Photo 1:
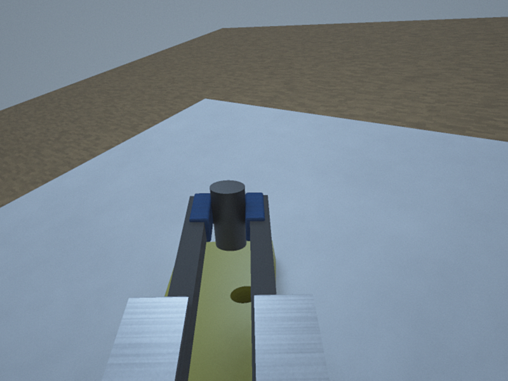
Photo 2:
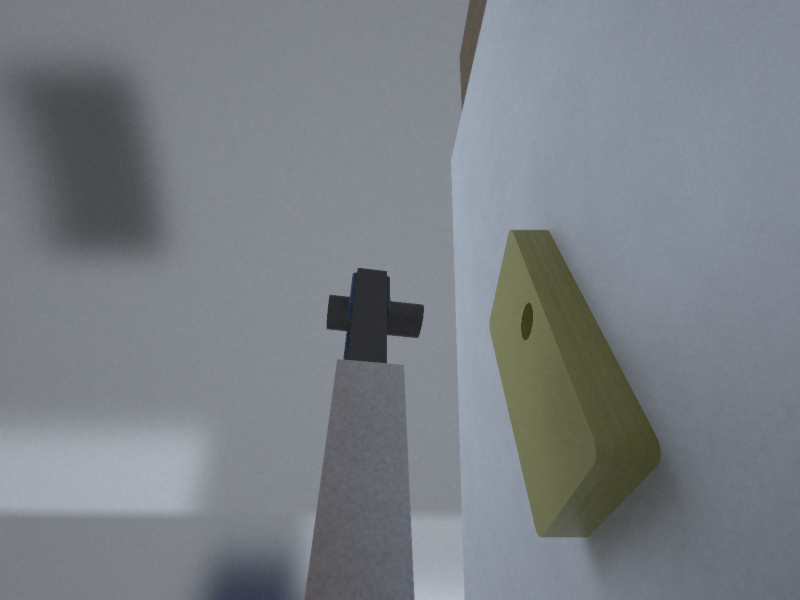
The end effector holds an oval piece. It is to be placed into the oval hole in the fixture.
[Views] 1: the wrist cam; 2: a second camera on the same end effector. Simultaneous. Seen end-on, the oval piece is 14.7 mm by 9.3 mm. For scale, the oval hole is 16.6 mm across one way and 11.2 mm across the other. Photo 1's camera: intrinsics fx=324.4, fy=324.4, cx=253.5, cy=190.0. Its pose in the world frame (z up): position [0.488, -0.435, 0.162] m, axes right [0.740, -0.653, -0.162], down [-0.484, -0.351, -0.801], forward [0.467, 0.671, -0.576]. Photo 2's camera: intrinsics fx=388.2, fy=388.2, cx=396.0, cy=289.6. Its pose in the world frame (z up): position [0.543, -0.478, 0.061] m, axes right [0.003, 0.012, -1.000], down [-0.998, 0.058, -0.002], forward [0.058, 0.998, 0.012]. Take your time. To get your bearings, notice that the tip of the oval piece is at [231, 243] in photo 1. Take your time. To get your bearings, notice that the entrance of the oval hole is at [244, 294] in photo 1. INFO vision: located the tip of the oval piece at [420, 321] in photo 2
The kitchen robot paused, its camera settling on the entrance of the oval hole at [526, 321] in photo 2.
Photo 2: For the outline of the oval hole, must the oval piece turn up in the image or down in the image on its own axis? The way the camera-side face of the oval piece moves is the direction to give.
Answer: Down
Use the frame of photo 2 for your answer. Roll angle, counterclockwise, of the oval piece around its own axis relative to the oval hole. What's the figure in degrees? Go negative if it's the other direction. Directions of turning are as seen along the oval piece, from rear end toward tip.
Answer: 4
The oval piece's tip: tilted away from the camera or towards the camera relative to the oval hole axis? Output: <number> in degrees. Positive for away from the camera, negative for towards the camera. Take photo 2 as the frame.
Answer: 7
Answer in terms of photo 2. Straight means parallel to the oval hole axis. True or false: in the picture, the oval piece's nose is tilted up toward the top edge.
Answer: False
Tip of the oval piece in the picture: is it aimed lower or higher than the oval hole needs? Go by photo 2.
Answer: lower
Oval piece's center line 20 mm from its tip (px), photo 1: [229, 212]
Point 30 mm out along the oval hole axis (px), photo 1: [234, 257]
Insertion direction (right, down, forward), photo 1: [0.16, 0.80, 0.58]
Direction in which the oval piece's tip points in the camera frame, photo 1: [0.00, 0.80, 0.61]
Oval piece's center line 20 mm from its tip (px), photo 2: [366, 316]
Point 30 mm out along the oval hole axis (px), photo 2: [446, 321]
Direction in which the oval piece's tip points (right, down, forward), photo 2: [0.99, 0.11, 0.11]
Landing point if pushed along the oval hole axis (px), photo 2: [527, 321]
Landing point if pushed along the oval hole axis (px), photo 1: [245, 295]
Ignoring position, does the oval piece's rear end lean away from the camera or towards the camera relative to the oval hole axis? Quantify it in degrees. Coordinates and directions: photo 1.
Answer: 4° towards
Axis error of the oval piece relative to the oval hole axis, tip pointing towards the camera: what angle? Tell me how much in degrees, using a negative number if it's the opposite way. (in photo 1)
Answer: -4
